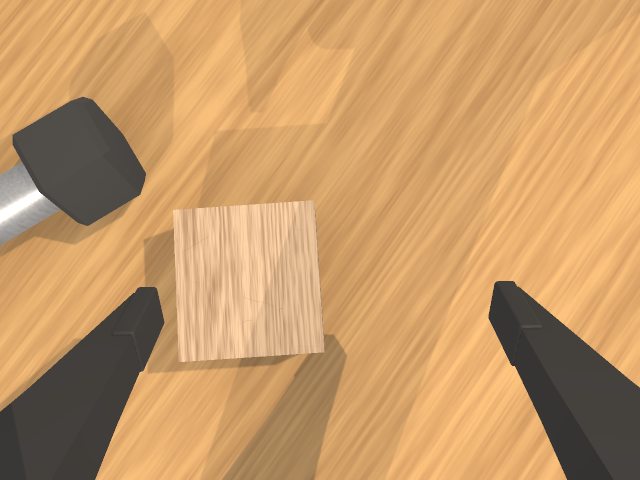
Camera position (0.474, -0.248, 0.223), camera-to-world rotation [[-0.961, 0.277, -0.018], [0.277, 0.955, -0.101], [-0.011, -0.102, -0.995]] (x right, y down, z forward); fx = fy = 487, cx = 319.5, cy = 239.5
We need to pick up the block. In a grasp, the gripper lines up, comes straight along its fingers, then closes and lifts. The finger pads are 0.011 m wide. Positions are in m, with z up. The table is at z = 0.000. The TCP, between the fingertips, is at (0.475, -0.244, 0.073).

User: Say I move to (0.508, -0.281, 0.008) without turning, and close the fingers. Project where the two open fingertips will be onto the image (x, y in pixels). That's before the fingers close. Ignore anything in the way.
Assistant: (119, 240) and (345, 236)

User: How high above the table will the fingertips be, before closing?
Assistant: 0.008 m

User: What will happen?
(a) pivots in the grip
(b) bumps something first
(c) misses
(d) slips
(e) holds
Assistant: e
